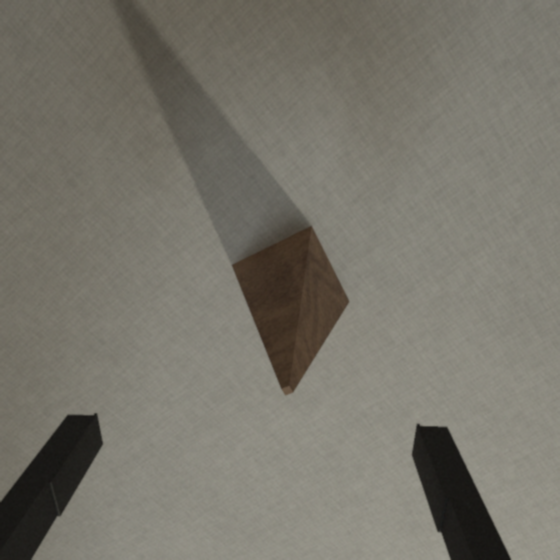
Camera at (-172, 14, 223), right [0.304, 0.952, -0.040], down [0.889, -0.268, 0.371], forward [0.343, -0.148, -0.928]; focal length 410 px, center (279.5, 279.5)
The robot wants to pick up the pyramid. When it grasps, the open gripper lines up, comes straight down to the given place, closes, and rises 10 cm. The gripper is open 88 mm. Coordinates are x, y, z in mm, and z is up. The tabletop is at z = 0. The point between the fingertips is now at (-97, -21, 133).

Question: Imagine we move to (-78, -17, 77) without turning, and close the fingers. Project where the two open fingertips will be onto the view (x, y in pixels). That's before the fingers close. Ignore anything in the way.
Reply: (186, 367) and (396, 373)

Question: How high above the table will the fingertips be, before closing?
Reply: 77 mm

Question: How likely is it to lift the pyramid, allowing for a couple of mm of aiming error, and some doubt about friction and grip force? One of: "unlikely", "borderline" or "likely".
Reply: borderline
